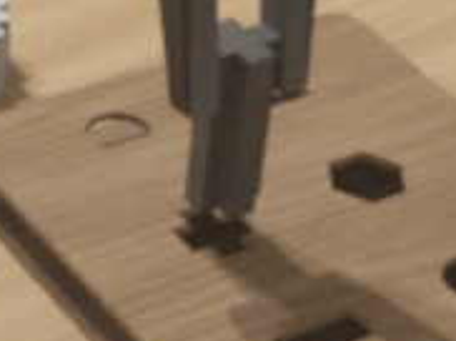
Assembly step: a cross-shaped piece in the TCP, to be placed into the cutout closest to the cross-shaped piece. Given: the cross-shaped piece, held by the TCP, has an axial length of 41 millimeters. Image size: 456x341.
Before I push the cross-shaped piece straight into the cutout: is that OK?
Yes. It's lined up and straight, so guide it straight in.
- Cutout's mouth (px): (216, 229)
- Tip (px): (221, 196)
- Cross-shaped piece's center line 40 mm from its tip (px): (240, 44)
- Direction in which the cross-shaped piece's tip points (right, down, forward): [-0.04, 0.71, 0.70]
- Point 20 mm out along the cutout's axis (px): (225, 156)
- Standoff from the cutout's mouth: 9.3 mm
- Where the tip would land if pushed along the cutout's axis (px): (217, 230)
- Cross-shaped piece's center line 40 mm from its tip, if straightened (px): (240, 44)
